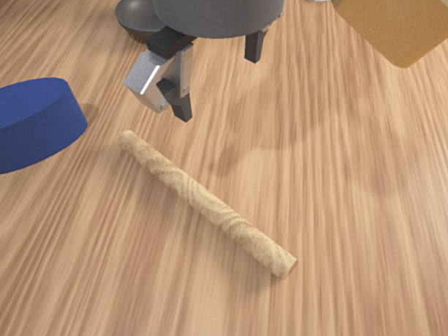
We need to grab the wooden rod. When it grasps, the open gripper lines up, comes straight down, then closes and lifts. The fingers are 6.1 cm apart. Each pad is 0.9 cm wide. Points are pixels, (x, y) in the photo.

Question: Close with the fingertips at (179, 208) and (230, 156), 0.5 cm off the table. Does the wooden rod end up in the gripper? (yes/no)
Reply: yes
